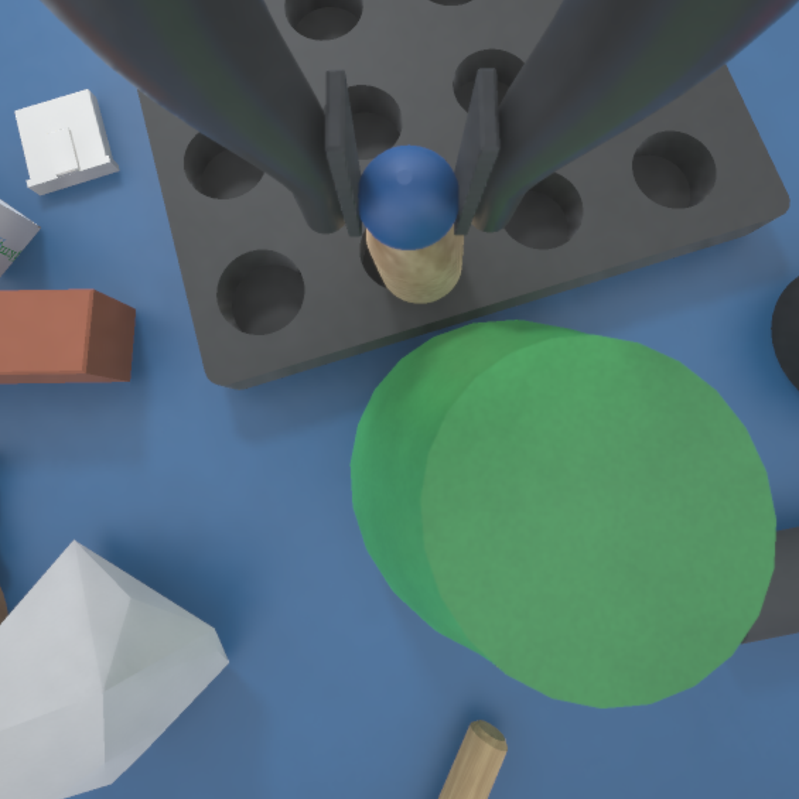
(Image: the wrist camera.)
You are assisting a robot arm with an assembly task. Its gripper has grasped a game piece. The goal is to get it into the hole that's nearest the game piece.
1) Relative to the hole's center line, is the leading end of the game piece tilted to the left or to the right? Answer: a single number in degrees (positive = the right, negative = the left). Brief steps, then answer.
Leading end at x=420, y=263
30 mm back along its center line: x=412, y=219
If it were straight, that would be at x=426, y=218
The difference has a component of 14.0 px to the left
At about 5.37 px/mm, that's 14.0 / 5.37 = 2.6 mm
Its back end leans asin(2.6 / 30) = 5° that way, so its leading end points to the right
Final answer: +5
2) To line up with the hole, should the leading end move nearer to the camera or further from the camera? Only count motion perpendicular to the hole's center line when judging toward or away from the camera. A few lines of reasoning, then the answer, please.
Leading end at x=420, y=263, hole at x=402, y=249
Gap along the axis ≈ 1.0 mm
Pushed straight in, it lands at x=420, y=264
Its miss has a component of 14.0 px nearer to the camera
Scale that way ≈ 4.02 px/mm
Offset = 14.0 / 4.02 = 3.5 mm
Final answer: further
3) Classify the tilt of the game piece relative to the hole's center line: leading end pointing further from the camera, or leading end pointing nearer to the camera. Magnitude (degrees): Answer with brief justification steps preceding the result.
Leading end at x=420, y=263
30 mm back along its center line: x=412, y=219
If it were straight, that would be at x=426, y=218
The difference has a component of 2.2 px nearer to the camera
At about 5.08 px/mm, that's 2.2 / 5.08 = 0.4 mm
Its back end leans asin(0.4 / 30) = 1° that way, so its leading end points further from the camera
Final answer: 1° further
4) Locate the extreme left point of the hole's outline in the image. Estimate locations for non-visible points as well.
x=359, y=246
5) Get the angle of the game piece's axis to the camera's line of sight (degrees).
16
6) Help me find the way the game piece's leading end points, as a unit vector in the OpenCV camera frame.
[0.09, 0.20, 0.98]
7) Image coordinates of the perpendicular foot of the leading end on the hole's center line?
x=402, y=248
